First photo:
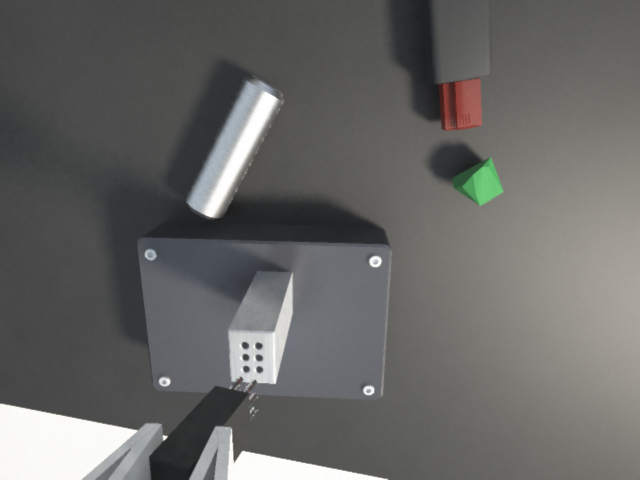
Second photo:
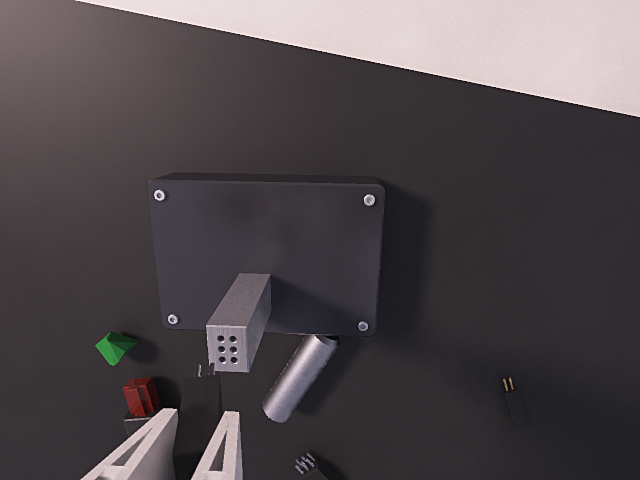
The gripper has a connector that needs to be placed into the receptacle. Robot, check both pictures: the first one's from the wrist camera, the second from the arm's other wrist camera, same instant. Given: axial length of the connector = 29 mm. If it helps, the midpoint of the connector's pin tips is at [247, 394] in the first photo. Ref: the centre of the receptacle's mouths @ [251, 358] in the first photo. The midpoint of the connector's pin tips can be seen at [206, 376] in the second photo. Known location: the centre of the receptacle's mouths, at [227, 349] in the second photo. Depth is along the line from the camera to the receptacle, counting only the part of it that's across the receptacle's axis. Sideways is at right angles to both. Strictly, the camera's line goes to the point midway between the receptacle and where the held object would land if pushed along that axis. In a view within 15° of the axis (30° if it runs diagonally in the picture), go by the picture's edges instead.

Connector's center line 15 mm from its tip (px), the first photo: [213, 437]
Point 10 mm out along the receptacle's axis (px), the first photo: [243, 381]
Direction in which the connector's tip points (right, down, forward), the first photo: [0.30, -0.24, 0.92]
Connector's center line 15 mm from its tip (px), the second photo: [202, 420]
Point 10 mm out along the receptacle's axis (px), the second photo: [217, 370]
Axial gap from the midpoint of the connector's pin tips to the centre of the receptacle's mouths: 13.6 mm
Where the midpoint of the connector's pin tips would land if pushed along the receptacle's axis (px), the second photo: [221, 347]
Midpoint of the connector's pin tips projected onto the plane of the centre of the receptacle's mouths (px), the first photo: [258, 360]

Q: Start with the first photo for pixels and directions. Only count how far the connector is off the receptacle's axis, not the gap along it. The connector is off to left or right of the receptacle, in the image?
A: Right

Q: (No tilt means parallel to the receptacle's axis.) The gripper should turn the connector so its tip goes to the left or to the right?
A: So the tip goes to the left.

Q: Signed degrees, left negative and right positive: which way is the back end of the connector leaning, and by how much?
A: -15°
